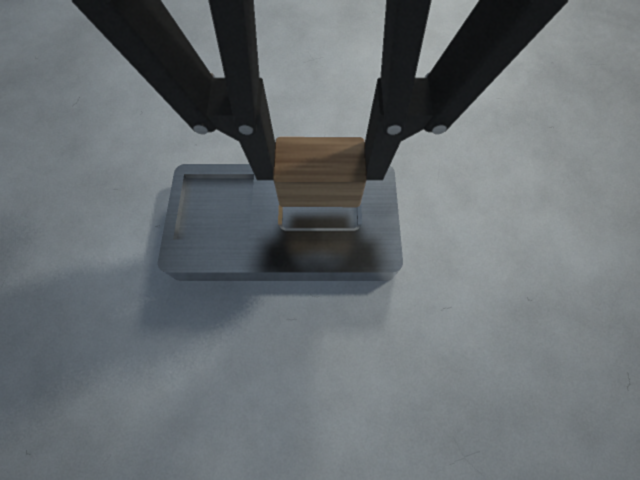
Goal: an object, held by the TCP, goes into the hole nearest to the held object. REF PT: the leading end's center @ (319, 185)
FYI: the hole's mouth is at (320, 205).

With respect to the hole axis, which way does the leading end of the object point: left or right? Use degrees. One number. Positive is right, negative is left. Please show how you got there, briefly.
Leading end at (319, 185)
20 mm back along its center line: (320, 162)
If it were straight, that would be at (319, 162)
The difference has a component of 0.3 px right
At about 2.29 px/mm, that's 0.3 / 2.29 = 0.1 mm
Its tail end leans asin(0.1 / 20) = 0° that way
Final answer: 0
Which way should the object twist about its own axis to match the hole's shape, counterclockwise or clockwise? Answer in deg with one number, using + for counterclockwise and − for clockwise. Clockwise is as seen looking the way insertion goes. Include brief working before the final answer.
Across its leading end, its midline runs from (280, 185) to (358, 186)
Matched to the hole, that would run from (280, 185) to (358, 186)
So it's rolled about 0°
Final answer: 0
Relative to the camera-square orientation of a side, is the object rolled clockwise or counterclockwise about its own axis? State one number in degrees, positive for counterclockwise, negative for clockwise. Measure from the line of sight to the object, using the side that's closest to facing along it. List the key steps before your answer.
Across its leading end, its midline runs from (280, 185) to (358, 186)
Square to the camera, that would run from (280, 185) to (358, 186)
So it's rolled about 0°
Final answer: 0
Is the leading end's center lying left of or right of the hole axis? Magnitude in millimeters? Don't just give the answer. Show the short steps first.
Leading end at (319, 185), hole at (320, 205)
Gap along the axis ≈ 22.9 mm
Pushed straight in, it lands at (319, 207)
Its miss has a component of 0.2 px left
Scale that way ≈ 1.8 px/mm
Offset = 0.2 / 1.8 = 0.1 mm
Final answer: 0.1 mm left
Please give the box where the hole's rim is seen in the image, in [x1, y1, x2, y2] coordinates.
[281, 184, 358, 227]
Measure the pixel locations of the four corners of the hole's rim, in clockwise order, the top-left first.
(283, 184), (356, 184), (358, 227), (281, 227)
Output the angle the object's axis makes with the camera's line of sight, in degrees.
30
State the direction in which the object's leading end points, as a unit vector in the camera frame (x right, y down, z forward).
[-0.01, 0.36, 0.93]
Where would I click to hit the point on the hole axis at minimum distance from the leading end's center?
(320, 184)
